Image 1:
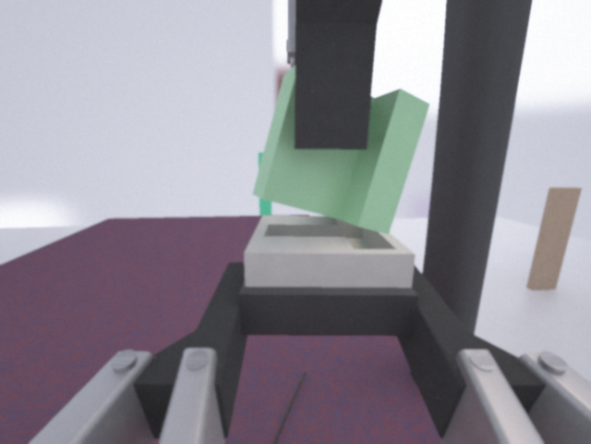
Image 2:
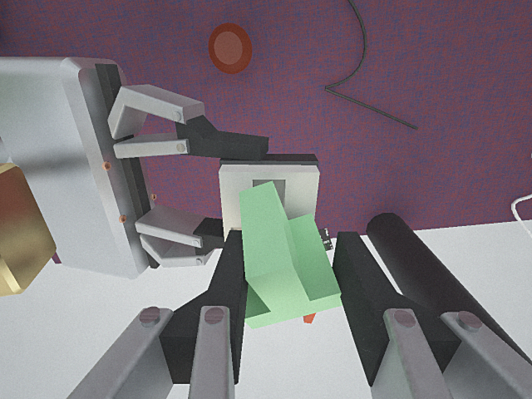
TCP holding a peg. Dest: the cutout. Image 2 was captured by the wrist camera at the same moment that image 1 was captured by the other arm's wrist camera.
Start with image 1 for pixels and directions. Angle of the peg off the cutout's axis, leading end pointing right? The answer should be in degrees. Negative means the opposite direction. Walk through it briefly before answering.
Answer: Leading end at (309, 210)
10 mm back along its center line: (317, 182)
If it were straight, that would be at (310, 181)
The difference has a component of 7.4 px right
At about 2.97 px/mm, that's 7.4 / 2.97 = 2.5 mm
Its tail end leans asin(2.5 / 10) = 14° that way, so its leading end points left
=> -14

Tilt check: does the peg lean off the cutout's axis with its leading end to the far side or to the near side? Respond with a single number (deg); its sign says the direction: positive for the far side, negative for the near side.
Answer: -9

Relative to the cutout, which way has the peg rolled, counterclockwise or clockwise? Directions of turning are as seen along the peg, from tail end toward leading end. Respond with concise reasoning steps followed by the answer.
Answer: Across its leading end, its midline runs from (256, 196) to (355, 222)
Matched to the cutout, that would run from (255, 195) to (362, 225)
So it's rolled about 19° counterclockwise
=> counterclockwise
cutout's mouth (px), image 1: (321, 230)
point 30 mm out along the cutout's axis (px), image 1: (324, 140)
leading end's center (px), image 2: (269, 215)
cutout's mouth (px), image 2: (268, 215)
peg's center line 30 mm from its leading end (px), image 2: (280, 272)
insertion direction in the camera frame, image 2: [0.00, -0.46, 0.89]
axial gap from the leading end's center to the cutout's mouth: 6.9 mm
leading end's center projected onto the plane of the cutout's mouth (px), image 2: (269, 208)
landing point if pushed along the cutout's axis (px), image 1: (309, 230)

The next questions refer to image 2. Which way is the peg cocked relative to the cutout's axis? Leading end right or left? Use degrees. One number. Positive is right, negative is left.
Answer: -7
